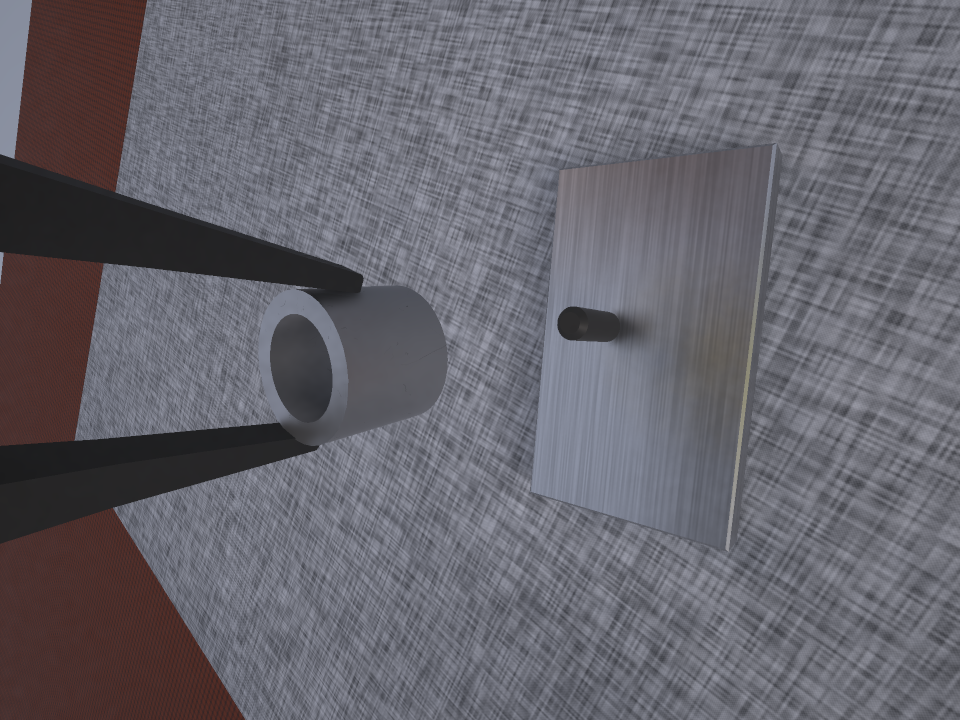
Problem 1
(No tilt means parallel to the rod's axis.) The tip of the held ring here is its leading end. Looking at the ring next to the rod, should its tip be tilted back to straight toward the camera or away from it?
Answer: Its tip should be tilted back away from the camera.
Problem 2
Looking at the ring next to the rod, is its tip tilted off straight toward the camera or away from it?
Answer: Its tip is tilted off toward the camera.
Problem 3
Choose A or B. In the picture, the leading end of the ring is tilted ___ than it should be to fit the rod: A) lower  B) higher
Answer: B
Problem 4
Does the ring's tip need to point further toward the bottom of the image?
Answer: Yes
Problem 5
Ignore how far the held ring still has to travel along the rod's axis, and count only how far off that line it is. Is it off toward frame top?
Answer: No
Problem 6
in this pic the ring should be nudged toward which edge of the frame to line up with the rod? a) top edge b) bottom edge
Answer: a
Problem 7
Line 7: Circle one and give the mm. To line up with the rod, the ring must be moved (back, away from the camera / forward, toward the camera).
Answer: Forward, toward the camera, 4.1 mm
